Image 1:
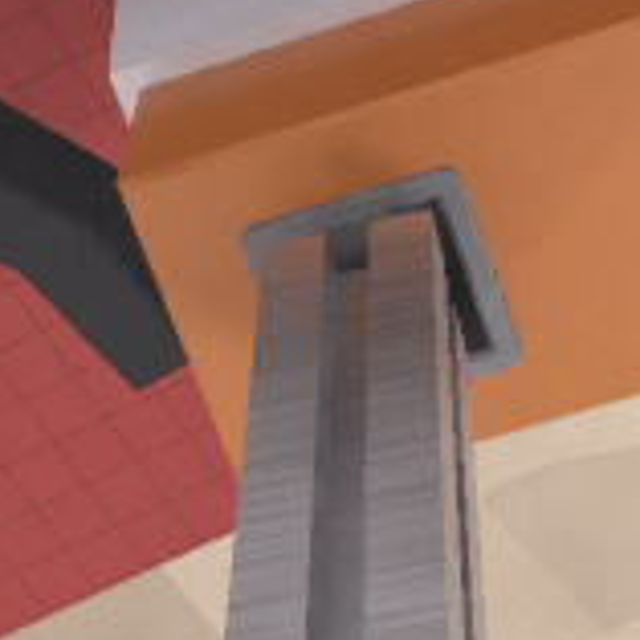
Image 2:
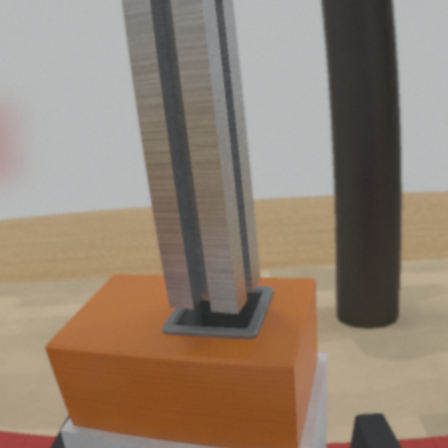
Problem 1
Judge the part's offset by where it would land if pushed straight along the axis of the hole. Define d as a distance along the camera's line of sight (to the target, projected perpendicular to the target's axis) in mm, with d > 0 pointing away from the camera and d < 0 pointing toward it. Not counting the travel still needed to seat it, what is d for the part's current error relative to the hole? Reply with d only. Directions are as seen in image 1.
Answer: -2.3
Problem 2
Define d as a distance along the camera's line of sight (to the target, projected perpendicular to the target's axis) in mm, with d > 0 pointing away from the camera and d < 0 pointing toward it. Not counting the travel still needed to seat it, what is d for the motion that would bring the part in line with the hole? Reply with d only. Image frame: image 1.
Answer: 2.3
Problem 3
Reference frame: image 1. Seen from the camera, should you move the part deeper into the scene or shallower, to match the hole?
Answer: Deeper
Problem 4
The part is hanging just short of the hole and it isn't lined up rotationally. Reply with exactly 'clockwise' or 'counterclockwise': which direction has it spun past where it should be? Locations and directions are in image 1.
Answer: clockwise
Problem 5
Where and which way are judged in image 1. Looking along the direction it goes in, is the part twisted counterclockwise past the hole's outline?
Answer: No.
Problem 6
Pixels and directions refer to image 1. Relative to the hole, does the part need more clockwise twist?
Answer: No.
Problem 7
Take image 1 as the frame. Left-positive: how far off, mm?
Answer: 1.4 mm
